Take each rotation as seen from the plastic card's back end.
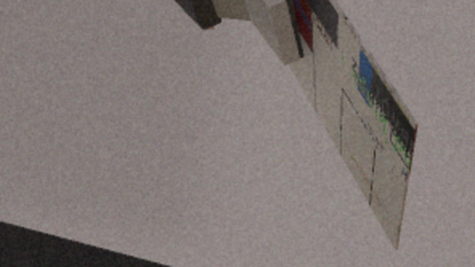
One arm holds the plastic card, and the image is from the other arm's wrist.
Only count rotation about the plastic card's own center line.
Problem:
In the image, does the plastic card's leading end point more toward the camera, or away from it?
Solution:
Toward

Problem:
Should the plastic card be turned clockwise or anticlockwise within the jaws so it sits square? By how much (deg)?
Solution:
Clockwise, 8°

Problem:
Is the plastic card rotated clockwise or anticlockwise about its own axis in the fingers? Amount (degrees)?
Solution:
Anticlockwise, 8°
